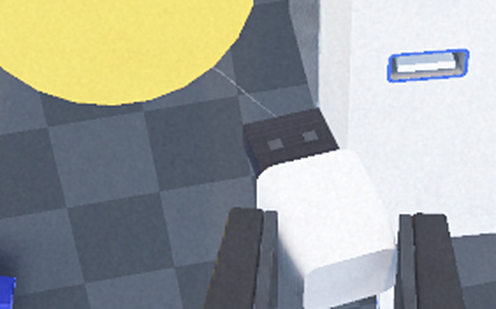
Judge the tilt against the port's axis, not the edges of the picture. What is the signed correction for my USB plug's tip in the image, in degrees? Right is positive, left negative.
11°
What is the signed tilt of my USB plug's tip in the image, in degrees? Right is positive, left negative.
-11°
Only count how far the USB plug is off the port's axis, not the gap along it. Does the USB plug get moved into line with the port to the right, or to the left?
right
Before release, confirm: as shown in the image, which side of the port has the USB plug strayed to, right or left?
Left
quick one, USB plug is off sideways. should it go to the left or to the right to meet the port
to the right
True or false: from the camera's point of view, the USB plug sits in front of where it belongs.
True
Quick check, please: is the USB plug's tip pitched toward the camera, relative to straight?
Yes
